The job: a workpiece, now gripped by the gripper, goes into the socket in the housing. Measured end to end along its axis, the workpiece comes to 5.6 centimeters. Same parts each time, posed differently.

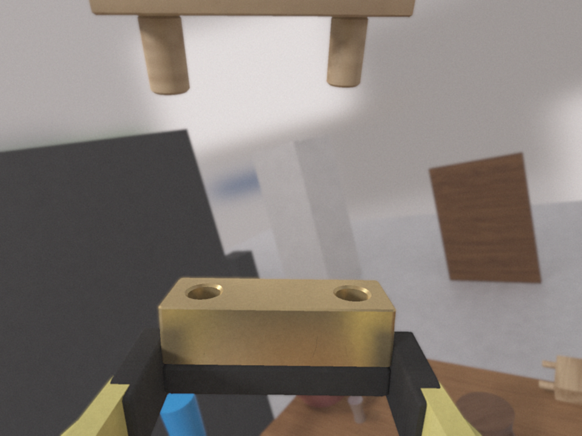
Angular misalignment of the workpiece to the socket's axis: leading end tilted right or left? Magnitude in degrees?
0°
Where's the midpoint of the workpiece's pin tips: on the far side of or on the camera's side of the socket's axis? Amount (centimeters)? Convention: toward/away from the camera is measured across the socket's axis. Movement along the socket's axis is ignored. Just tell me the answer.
camera's side, 0.3 cm
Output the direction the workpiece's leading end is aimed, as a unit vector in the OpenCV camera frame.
[-0.02, 0.84, 0.54]
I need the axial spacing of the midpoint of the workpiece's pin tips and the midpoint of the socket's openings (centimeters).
4.8 cm

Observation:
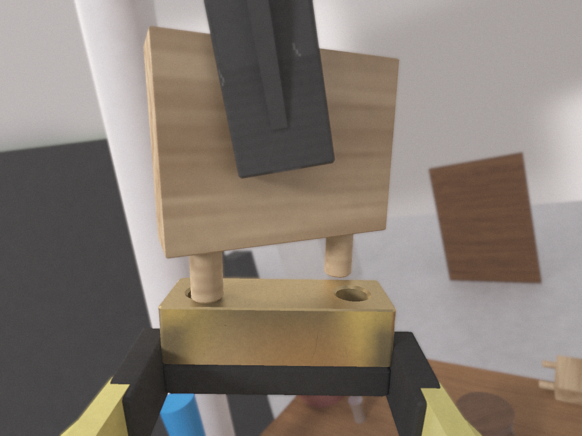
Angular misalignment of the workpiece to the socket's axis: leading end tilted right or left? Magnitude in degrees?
0°
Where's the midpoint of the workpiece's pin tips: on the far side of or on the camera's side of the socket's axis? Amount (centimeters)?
far side, 0.4 cm
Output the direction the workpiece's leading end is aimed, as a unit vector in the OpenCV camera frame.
[-0.01, 0.97, 0.23]
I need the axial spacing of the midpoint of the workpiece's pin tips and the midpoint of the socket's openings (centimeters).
0.0 cm

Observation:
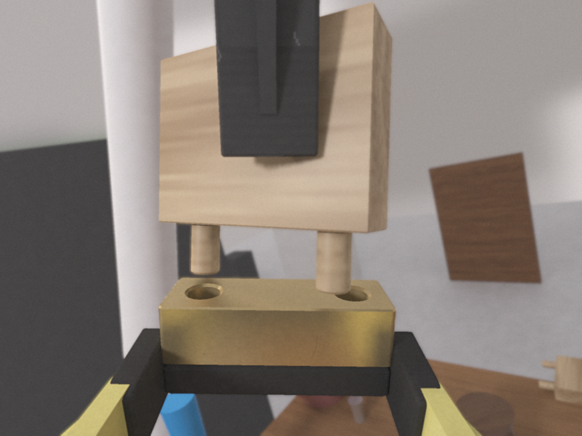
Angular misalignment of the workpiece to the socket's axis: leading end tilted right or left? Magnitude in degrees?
left, 1°
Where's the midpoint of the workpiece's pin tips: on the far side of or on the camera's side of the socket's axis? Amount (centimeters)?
camera's side, 0.1 cm
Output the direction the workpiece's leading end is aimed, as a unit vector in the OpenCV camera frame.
[-0.02, 1.00, 0.03]
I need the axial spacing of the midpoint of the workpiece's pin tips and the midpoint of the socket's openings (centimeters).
0.3 cm

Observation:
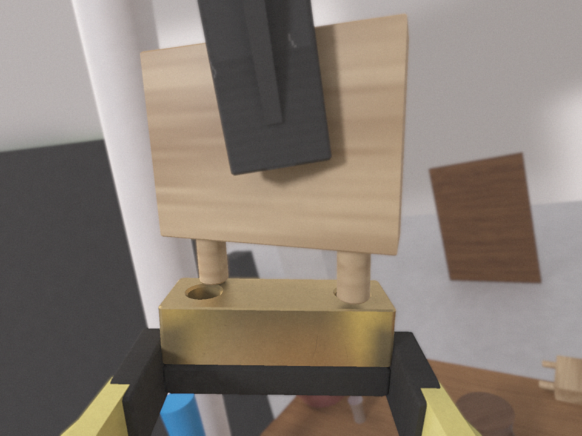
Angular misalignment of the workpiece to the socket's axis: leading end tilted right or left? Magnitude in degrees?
right, 2°
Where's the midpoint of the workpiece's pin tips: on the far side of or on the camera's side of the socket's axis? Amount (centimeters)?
0.0 cm
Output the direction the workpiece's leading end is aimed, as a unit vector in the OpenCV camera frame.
[0.03, 0.98, 0.22]
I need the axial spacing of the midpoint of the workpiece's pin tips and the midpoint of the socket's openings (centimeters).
0.1 cm

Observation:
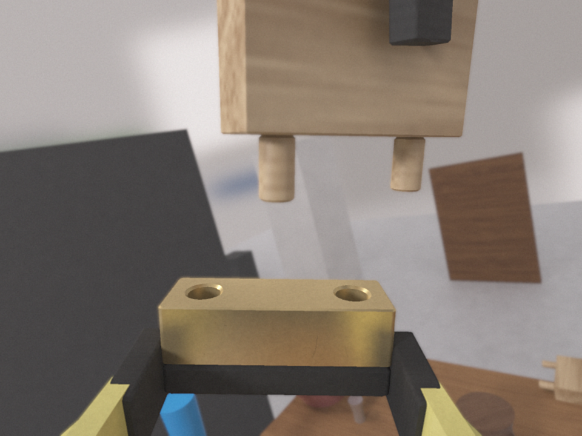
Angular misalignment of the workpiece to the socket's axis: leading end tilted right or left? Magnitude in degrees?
0°
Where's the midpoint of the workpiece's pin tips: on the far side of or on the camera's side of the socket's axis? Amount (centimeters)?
far side, 0.2 cm
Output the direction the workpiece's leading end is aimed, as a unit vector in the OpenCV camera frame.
[-0.01, 0.98, 0.22]
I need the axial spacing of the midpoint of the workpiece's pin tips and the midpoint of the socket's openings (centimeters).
2.5 cm
